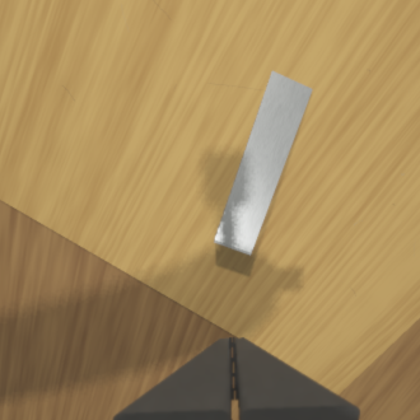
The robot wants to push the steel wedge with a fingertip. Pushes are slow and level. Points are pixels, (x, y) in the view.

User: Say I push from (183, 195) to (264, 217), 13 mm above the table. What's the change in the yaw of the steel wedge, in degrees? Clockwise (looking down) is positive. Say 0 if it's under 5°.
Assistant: -33
